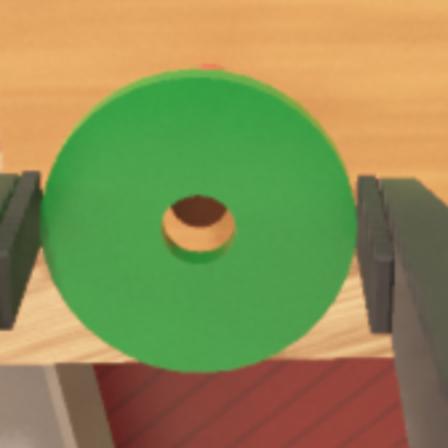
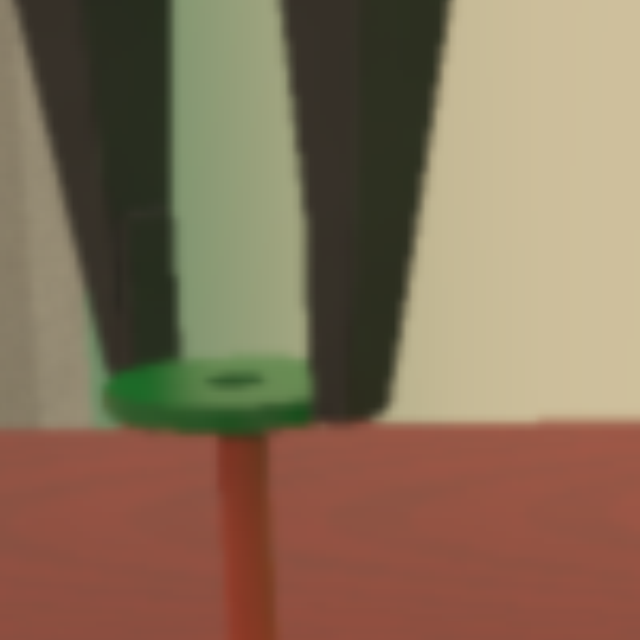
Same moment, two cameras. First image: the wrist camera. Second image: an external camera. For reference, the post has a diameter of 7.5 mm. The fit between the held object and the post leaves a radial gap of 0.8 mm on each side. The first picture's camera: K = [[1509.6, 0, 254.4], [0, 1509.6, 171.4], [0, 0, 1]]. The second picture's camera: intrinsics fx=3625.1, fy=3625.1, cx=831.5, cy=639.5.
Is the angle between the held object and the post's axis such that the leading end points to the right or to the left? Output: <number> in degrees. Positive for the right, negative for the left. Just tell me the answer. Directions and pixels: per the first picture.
0
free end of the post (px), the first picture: (199, 200)
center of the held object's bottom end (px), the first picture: (199, 217)
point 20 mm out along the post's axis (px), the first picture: (193, 261)
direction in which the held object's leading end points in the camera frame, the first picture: [0.00, -0.33, 0.94]
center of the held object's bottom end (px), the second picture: (237, 407)
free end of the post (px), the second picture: (241, 434)
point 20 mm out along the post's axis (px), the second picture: (234, 301)
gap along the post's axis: 4.2 mm
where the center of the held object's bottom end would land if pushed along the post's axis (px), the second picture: (238, 435)
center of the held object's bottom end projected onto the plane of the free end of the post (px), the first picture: (200, 205)

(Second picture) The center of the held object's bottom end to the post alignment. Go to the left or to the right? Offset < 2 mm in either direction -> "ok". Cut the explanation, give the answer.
ok
